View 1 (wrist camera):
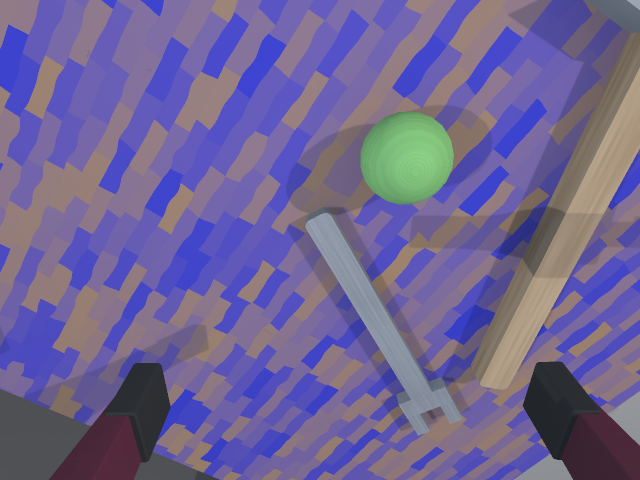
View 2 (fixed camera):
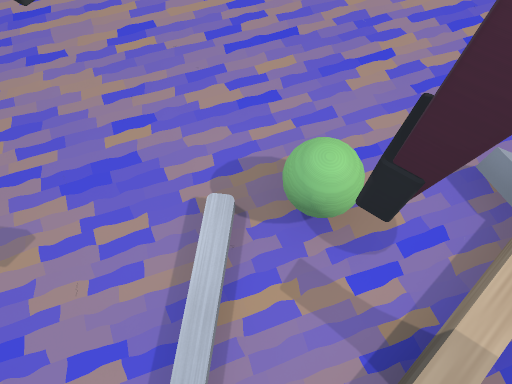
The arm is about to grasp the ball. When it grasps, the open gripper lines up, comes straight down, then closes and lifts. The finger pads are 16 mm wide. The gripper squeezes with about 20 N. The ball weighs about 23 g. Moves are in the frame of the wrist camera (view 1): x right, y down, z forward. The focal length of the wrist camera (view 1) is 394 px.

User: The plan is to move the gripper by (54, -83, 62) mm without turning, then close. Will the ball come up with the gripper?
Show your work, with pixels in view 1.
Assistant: Open fingertips: (338, 153) and (573, 154)
Their height above the table: 23 mm
Way in: clear.
The fingers overlap it by 19 mm from their tips.
Width at the pads: 41 mm
Once gripped, the pads press on it about 10° from head-on.
Weight: about 23 g
Center of mass: (405, 159), 3 mm horizontally from the middle of where it's gripped
The pads can hold that.
Answer: Yes
